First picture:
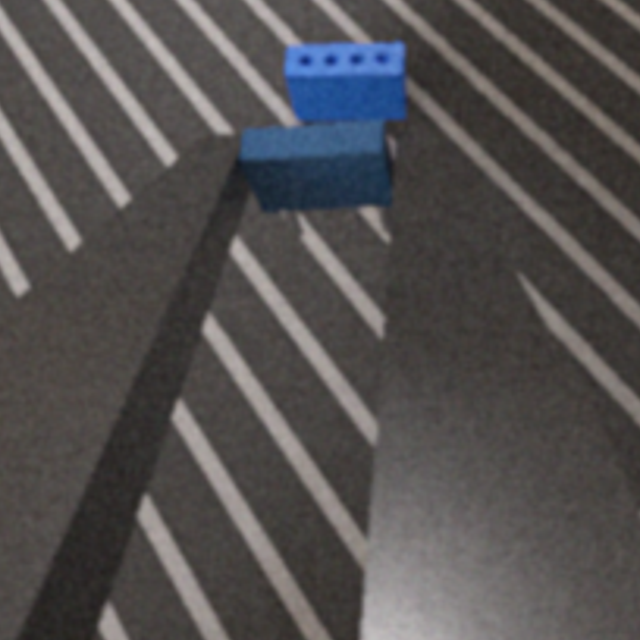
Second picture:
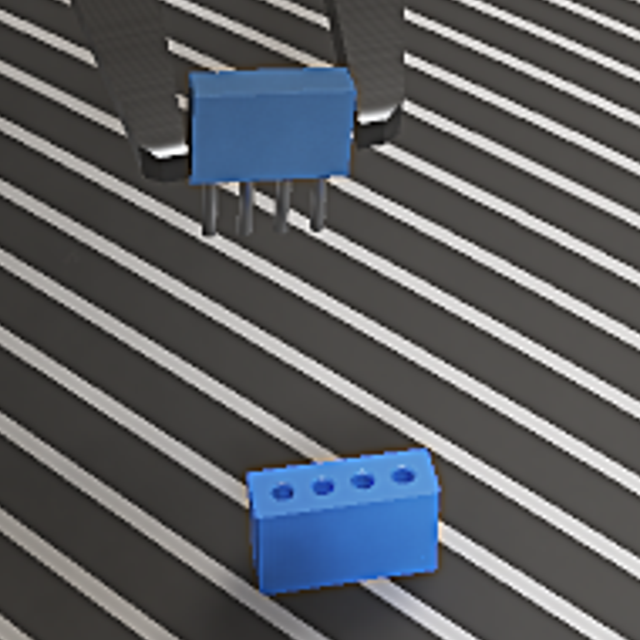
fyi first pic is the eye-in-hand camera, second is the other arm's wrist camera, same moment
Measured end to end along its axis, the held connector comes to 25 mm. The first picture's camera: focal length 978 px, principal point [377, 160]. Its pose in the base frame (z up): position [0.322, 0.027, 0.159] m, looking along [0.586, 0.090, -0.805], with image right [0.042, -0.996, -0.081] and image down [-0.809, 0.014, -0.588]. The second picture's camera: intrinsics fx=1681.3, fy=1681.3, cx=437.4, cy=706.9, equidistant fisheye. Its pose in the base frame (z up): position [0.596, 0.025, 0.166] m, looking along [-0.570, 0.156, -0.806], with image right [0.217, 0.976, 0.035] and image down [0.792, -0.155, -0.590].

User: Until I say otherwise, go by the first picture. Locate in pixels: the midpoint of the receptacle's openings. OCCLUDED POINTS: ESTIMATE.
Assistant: [344, 59]
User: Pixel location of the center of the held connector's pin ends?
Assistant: [343, 230]
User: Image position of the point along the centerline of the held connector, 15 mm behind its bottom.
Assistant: [324, 179]
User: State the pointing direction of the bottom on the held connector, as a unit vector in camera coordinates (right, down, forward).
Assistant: [0.16, 0.59, 0.79]
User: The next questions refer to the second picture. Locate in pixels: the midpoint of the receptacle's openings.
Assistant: [342, 482]
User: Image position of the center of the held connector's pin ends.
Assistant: [262, 230]
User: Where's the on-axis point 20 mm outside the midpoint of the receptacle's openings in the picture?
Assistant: [341, 364]
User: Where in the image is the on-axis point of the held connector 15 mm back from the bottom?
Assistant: [268, 142]
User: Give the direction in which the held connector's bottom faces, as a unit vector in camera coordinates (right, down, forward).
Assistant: [-0.12, 0.60, 0.79]
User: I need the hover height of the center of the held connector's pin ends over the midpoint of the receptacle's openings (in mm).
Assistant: 6.7 mm
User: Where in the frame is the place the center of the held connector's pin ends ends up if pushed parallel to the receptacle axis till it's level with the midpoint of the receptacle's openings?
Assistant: [264, 267]
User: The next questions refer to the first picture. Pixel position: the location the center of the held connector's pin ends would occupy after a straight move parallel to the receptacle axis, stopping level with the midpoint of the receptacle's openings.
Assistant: [347, 251]
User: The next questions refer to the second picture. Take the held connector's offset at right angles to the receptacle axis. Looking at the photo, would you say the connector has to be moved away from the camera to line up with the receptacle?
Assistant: No
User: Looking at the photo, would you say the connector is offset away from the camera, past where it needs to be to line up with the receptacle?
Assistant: Yes
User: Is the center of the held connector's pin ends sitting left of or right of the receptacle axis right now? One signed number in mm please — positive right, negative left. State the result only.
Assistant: -9.5
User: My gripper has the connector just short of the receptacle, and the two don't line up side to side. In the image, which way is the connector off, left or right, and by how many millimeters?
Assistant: Left, 9.5 mm
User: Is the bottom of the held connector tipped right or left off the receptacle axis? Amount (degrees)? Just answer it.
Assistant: left, 5°
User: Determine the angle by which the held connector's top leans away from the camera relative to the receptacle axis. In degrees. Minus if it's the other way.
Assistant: 0
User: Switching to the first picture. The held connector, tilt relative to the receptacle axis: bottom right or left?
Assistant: right
